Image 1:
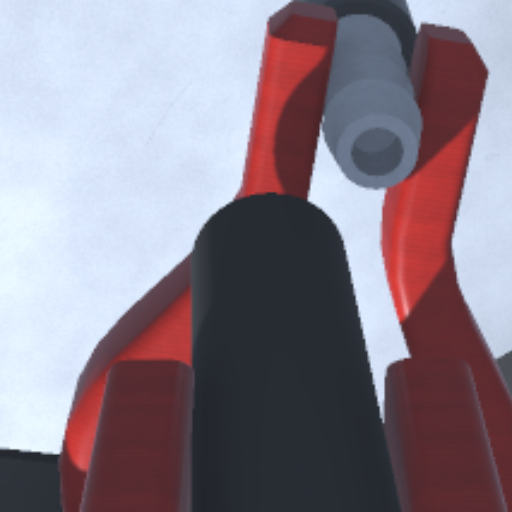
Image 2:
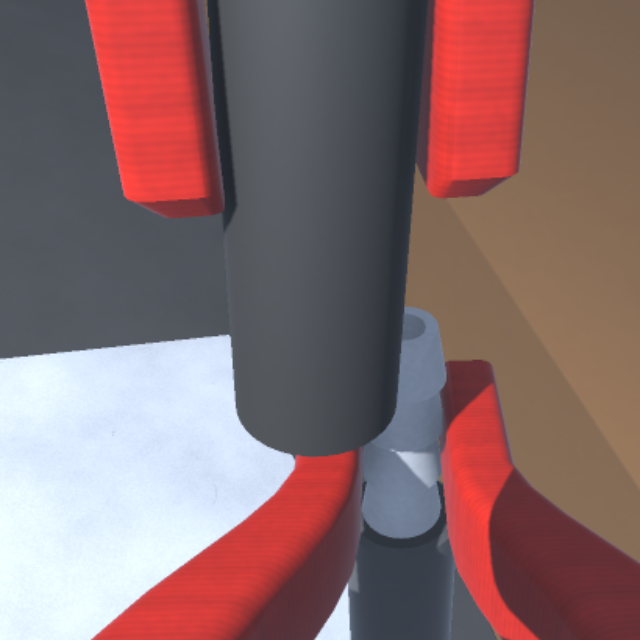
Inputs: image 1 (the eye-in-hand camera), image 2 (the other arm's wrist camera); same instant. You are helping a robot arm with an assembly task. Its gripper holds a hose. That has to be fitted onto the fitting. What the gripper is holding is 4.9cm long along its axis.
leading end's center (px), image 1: [268, 259]
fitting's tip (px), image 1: [377, 152]
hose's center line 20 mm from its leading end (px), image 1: [284, 401]
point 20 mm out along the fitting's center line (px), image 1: [400, 268]
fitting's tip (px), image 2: [402, 326]
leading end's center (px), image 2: [317, 400]
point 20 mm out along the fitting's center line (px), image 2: [404, 121]
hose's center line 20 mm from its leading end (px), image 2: [318, 179]
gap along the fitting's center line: 0.5 mm
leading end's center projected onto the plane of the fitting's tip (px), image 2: [317, 405]
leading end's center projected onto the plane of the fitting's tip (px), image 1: [268, 257]

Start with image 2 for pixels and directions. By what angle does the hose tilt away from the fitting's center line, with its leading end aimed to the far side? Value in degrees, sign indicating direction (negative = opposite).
2

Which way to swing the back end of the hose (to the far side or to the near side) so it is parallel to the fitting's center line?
far side

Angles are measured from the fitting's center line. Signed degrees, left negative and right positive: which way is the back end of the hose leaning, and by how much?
+3°

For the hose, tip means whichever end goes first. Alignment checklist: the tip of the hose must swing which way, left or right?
right

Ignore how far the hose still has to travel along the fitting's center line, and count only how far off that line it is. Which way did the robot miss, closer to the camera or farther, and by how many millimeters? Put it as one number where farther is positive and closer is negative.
-10.5 mm

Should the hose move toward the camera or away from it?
away

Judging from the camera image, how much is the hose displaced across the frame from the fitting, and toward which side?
7.5 mm toward the left

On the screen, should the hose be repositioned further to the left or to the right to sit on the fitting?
It should be repositioned further to the right.
